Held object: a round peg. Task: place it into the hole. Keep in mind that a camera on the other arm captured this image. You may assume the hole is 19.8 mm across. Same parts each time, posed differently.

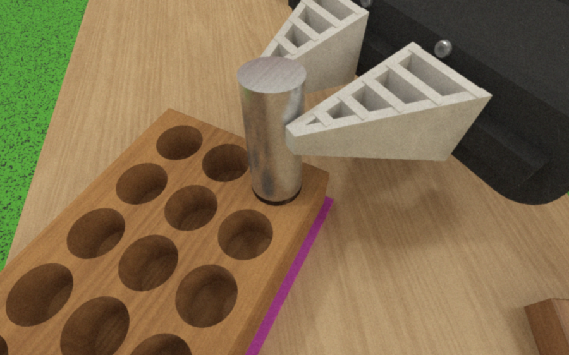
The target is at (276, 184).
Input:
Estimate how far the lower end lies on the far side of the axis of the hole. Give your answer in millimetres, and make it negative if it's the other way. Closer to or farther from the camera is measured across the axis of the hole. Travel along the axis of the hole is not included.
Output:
-0.1

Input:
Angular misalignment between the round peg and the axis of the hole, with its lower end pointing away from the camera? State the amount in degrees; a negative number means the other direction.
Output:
-7

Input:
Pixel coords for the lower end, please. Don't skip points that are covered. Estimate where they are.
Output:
(276, 181)

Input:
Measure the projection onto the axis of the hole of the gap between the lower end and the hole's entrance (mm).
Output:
2.0 mm

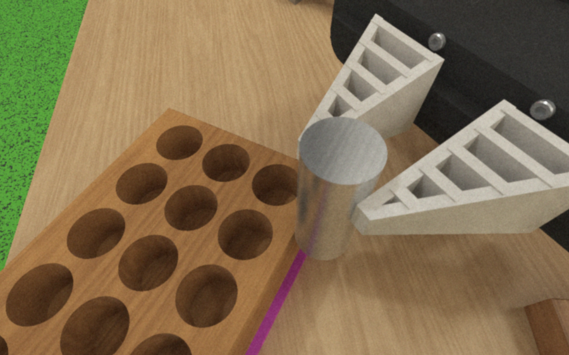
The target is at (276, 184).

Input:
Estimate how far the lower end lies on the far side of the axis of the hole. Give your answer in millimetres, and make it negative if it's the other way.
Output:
-21.7

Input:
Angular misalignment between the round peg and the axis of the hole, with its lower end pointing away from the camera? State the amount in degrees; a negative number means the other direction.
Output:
0

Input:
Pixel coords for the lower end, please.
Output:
(322, 233)

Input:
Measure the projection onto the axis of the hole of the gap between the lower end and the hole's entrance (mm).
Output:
4.0 mm

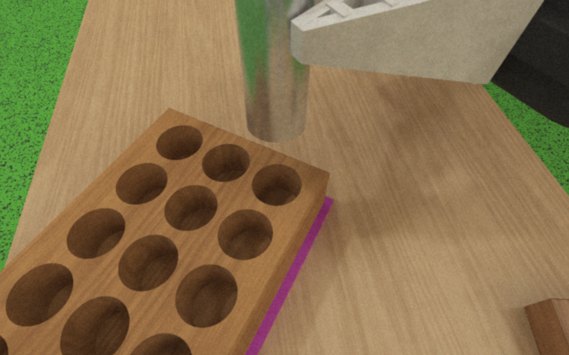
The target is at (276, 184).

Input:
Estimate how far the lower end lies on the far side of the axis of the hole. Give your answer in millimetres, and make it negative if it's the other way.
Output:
+4.9

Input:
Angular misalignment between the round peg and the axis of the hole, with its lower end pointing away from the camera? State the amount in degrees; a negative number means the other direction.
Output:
-8

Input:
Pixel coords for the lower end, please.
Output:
(276, 123)

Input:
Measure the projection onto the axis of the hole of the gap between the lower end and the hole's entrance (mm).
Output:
28.7 mm

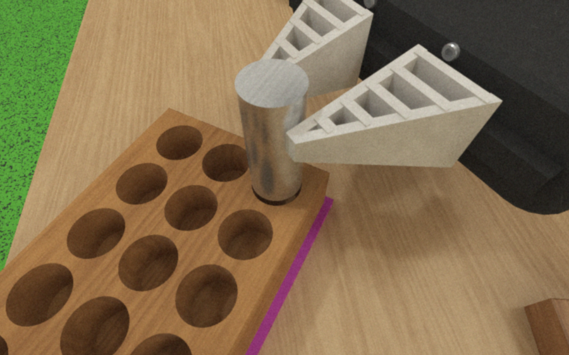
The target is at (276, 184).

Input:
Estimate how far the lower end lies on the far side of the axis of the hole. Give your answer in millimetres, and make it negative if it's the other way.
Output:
-0.1

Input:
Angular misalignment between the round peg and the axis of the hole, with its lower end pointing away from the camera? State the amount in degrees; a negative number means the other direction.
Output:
0

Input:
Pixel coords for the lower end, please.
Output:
(276, 179)

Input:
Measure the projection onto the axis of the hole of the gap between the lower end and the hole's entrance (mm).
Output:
3.5 mm

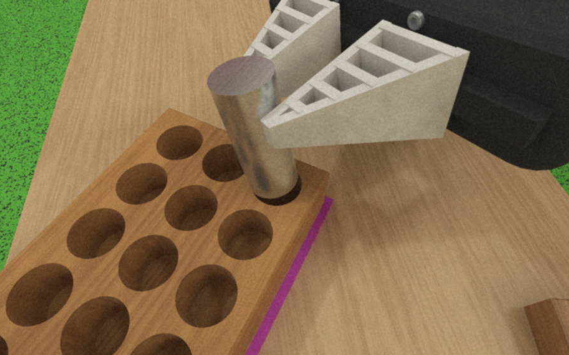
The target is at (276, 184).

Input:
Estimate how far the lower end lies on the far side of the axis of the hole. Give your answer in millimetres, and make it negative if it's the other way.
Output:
+1.2

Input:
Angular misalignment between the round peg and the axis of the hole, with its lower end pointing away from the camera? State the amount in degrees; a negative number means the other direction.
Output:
-6

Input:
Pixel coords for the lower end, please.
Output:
(273, 178)

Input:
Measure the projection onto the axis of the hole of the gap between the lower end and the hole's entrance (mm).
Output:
2.2 mm

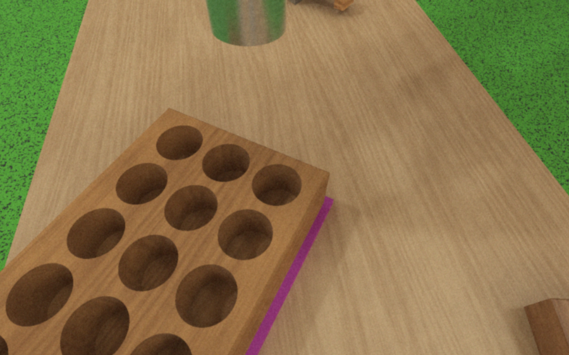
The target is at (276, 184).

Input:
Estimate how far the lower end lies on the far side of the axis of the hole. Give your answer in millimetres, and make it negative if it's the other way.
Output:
+11.1

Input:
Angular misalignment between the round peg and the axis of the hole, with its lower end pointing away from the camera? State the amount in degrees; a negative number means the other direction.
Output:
-3

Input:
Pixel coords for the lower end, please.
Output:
(248, 25)

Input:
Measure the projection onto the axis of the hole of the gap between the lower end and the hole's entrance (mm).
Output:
57.6 mm

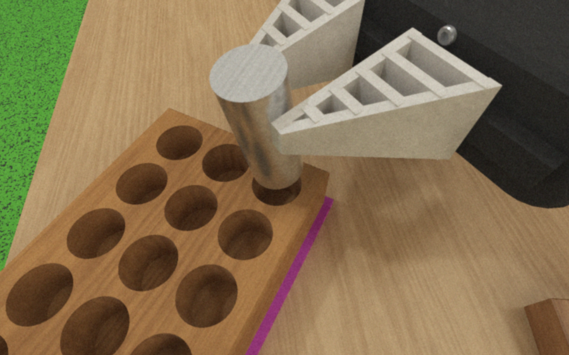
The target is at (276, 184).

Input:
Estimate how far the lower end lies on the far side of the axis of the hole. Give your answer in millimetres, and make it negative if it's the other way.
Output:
+1.9

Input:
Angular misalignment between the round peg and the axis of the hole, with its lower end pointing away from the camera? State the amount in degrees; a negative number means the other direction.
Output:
+6

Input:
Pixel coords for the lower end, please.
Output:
(277, 166)

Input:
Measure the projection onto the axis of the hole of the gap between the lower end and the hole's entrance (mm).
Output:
9.2 mm

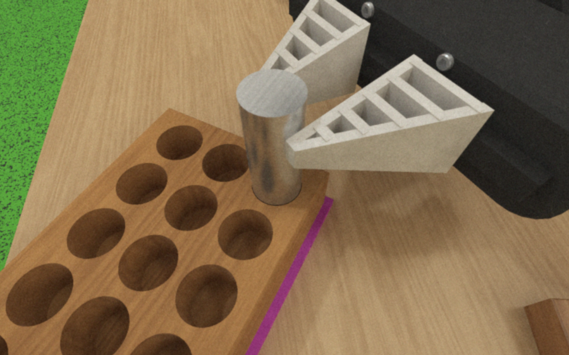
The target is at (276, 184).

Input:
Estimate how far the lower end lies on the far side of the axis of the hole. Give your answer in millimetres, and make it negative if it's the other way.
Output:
0.0

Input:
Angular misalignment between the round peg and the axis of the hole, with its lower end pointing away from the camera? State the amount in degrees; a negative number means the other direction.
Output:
0

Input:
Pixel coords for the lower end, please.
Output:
(276, 183)

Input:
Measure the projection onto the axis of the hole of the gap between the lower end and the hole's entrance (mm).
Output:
0.2 mm
